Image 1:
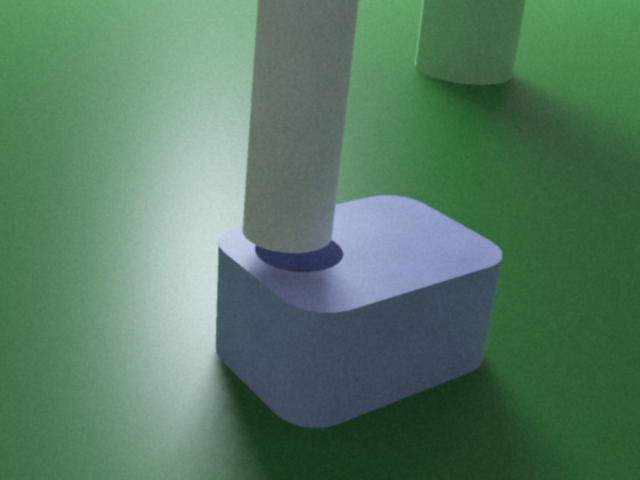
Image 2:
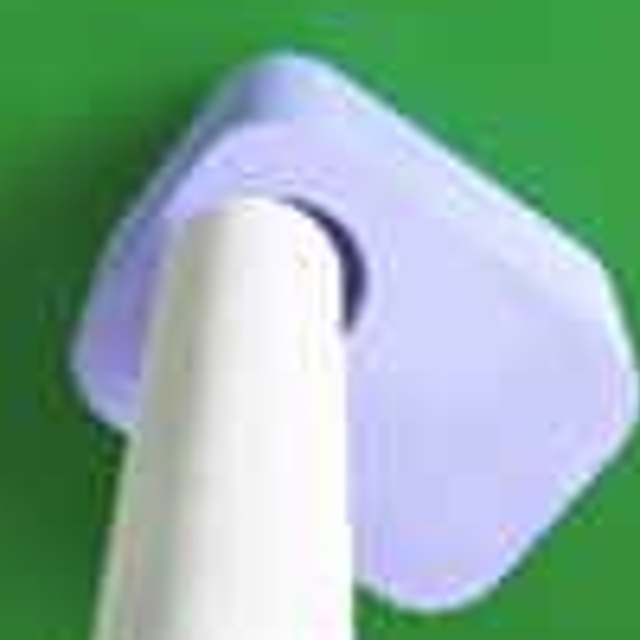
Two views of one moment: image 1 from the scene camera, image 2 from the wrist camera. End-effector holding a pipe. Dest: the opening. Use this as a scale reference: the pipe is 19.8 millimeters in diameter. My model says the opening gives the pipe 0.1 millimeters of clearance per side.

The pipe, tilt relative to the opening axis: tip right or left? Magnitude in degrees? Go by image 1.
Left, 1.2 deg
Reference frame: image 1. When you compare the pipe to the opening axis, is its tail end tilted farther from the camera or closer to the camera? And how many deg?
Farther, 1.1 deg
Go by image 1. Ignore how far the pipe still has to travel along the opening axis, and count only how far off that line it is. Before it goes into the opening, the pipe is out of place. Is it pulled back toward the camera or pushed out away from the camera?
Pulled back
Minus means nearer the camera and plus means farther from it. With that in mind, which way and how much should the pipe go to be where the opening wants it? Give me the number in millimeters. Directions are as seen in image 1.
+2.3 mm
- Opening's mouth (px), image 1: [299, 250]
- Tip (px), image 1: [287, 233]
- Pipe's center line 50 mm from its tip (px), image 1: [308, 3]
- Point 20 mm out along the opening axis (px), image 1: [305, 168]
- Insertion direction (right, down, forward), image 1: [-0.08, 0.89, 0.44]
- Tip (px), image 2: [248, 281]
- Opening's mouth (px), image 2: [278, 280]
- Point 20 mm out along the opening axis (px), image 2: [271, 352]
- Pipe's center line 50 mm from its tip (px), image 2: [232, 502]
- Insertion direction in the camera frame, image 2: [0.08, -0.56, 0.82]
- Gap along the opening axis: 5.4 mm
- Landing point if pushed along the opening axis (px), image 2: [250, 263]
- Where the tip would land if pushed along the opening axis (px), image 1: [285, 254]
